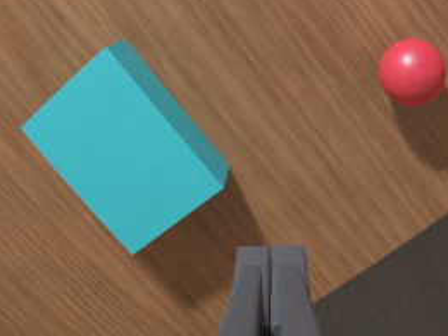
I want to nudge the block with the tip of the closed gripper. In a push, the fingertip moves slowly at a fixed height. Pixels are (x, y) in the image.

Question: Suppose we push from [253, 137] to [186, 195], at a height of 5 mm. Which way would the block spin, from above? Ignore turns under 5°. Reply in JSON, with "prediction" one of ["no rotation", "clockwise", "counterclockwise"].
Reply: {"prediction": "clockwise"}
